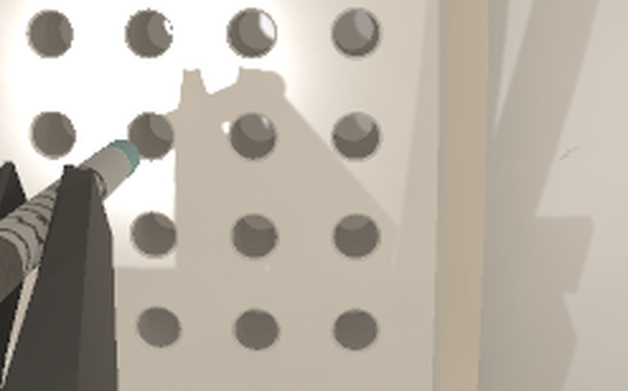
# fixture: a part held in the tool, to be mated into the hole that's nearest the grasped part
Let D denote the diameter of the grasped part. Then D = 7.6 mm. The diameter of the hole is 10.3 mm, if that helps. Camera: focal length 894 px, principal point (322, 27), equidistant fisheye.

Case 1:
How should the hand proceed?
It's lined up and straight, so slide it straight in.
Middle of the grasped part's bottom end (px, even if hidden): (122, 156)
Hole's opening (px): (150, 136)
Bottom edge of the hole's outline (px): (150, 158)
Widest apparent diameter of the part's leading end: 28 px
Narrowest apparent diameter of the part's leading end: 27 px
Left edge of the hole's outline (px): (128, 136)
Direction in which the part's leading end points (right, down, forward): [0.00, -0.04, 1.00]
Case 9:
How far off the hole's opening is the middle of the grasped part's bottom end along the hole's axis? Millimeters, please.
Can't tell exactly from nearly end-on: probably 19 to 41 mm. A look from the side would settle it.
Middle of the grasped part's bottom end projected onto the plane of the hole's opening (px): (147, 136)
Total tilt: 0.0°
